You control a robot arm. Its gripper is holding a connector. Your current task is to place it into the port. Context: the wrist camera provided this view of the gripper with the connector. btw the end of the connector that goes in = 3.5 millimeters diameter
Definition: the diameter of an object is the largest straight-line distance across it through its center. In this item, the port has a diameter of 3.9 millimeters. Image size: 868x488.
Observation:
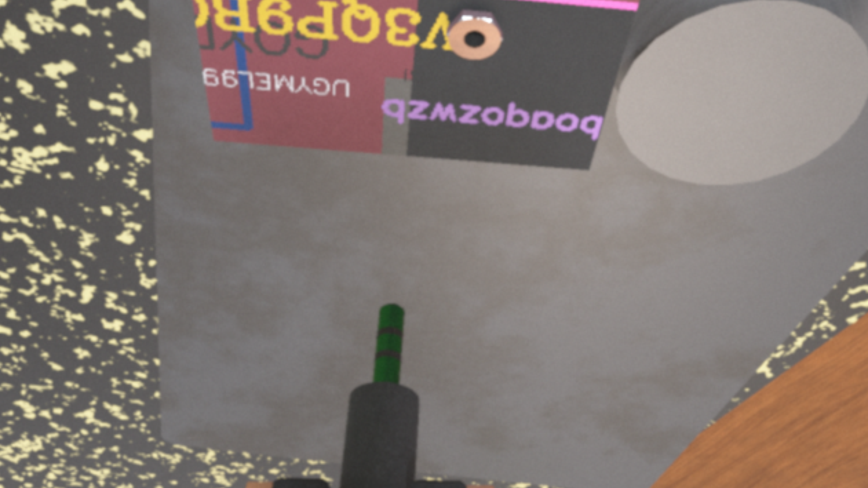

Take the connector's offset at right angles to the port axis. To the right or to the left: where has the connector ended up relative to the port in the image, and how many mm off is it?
To the left, 10.8 mm
